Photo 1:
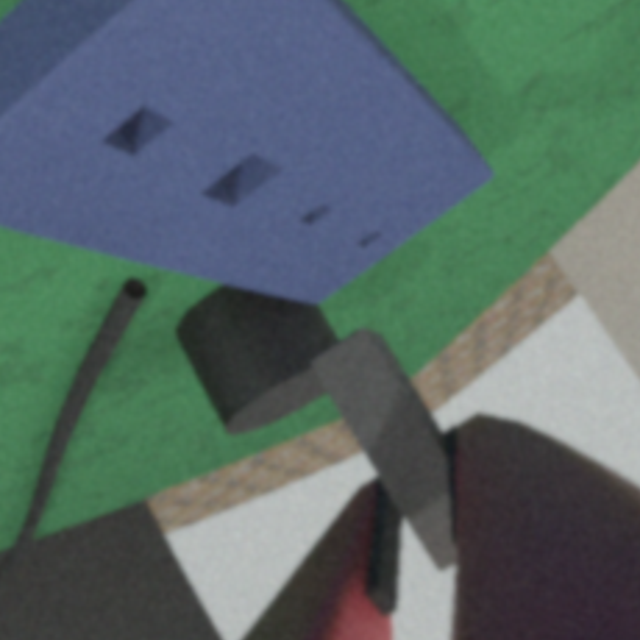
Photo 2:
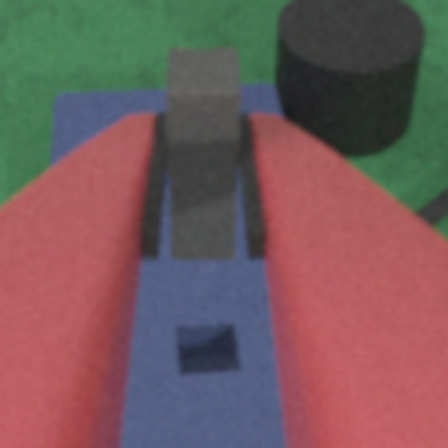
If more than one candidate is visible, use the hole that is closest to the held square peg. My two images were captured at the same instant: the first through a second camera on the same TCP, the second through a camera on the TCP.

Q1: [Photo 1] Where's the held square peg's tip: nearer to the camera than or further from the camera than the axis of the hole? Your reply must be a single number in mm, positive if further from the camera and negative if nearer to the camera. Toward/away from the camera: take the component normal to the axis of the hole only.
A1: 0.5
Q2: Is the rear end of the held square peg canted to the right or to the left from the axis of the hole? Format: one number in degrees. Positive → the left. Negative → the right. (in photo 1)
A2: 0
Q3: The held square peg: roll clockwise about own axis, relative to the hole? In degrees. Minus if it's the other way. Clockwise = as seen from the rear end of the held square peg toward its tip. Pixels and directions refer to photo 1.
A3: 5
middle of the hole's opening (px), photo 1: (242, 181)
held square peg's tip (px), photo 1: (345, 345)
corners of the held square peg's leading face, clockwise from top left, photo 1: (311, 359), (361, 326), (377, 332), (330, 363)
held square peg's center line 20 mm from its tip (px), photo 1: (410, 451)
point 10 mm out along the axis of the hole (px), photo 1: (269, 227)
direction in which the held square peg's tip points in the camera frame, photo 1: [-0.53, -0.76, 0.38]
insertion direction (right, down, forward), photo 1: [-0.53, -0.76, 0.38]
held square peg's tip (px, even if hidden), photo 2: (203, 239)
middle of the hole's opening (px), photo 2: (207, 348)
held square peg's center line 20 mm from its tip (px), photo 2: (203, 158)
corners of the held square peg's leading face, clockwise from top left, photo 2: (175, 219), (230, 219), (232, 260), (174, 260)
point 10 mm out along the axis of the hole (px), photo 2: (207, 320)
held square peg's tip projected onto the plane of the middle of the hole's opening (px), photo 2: (203, 345)
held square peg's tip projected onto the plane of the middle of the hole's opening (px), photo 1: (248, 179)
